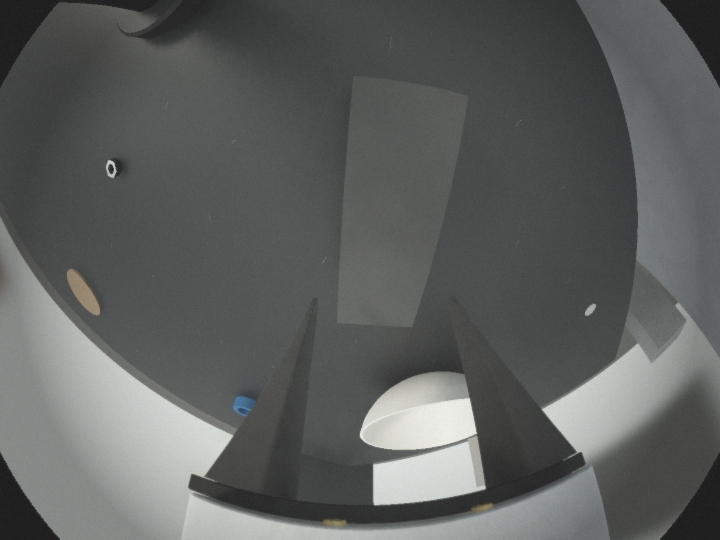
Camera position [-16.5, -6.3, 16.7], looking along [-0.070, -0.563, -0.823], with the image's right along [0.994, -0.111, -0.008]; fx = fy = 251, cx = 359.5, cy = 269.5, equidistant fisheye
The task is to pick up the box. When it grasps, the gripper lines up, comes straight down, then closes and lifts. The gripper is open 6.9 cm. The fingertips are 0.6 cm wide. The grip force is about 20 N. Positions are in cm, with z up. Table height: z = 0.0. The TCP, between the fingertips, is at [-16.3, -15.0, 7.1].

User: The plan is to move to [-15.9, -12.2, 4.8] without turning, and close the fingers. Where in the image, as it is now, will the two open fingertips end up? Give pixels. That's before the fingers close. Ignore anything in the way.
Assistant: [320, 231] and [447, 231]

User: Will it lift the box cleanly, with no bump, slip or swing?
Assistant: Yes.

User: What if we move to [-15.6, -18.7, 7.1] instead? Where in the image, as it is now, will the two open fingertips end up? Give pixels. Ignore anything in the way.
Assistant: [341, 345] and [450, 341]

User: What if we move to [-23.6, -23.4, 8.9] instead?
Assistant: [250, 399] and [336, 407]

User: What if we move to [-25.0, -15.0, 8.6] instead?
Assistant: [180, 323] and [281, 331]
